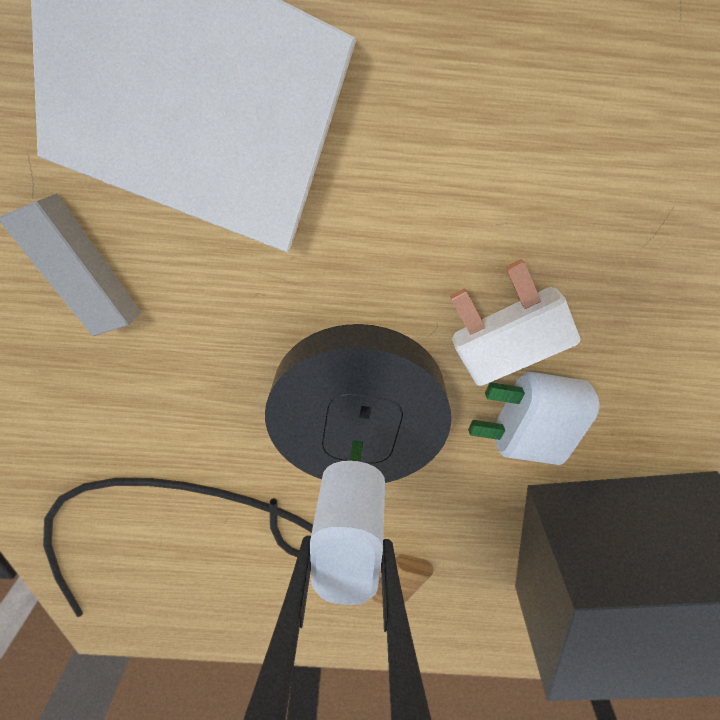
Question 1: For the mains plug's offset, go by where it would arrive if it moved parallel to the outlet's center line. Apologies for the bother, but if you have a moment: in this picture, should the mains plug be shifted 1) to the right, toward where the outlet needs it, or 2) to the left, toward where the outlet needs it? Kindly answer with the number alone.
1

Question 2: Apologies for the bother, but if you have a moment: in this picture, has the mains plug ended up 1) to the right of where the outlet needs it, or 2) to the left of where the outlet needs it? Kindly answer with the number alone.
2

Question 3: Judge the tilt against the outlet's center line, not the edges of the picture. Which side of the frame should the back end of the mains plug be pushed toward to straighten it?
Right

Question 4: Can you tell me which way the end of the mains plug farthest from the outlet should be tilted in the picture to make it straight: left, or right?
Right

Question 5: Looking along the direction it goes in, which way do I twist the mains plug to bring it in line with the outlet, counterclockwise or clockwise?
Twist it 6.6° clockwise.

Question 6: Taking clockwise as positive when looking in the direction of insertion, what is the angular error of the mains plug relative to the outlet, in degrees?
-6.6°
